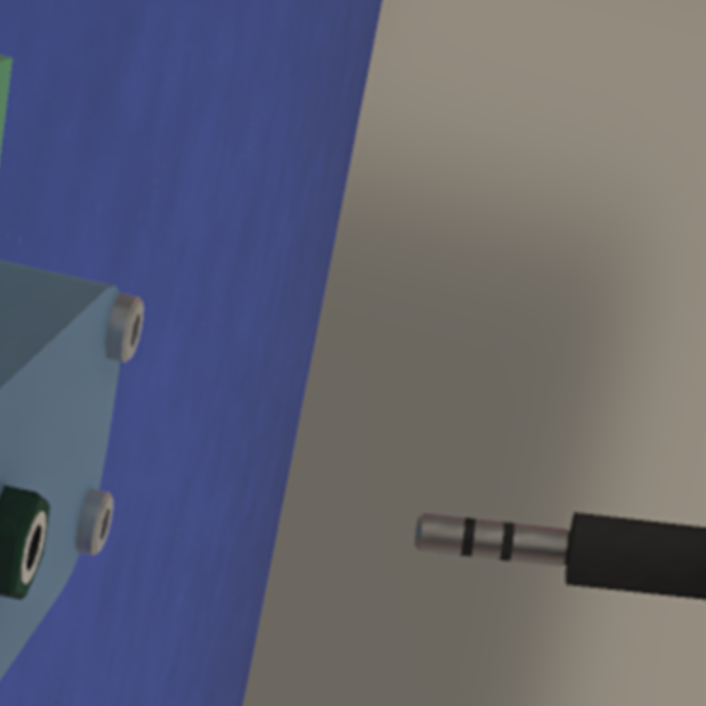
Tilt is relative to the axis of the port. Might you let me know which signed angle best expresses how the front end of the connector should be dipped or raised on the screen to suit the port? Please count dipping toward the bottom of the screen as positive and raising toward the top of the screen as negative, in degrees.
-6°
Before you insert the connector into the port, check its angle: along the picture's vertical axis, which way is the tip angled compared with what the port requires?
Down
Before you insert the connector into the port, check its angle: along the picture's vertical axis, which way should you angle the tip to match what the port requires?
Up
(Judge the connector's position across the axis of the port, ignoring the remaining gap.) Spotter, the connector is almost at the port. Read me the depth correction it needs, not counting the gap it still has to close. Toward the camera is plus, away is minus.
+4 mm
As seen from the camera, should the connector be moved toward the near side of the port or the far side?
near
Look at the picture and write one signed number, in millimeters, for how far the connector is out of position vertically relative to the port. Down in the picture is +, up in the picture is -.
-8 mm
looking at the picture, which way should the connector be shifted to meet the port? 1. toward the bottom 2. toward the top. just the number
1
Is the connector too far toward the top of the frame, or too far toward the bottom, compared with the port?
Too far toward the top
